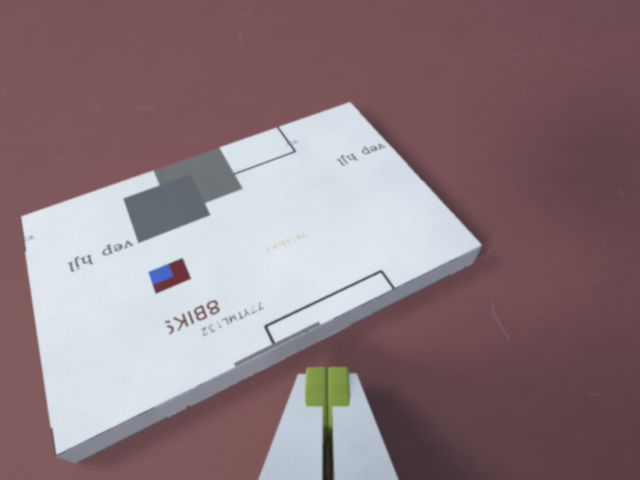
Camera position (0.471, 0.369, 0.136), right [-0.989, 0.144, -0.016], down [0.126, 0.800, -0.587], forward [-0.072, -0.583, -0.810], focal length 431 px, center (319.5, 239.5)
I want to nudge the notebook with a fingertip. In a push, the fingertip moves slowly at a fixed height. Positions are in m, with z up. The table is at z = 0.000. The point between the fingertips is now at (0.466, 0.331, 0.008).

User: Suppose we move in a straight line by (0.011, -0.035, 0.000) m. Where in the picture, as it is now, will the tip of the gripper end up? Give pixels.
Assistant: (278, 291)

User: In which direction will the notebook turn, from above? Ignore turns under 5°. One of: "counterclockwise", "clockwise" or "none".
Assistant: none
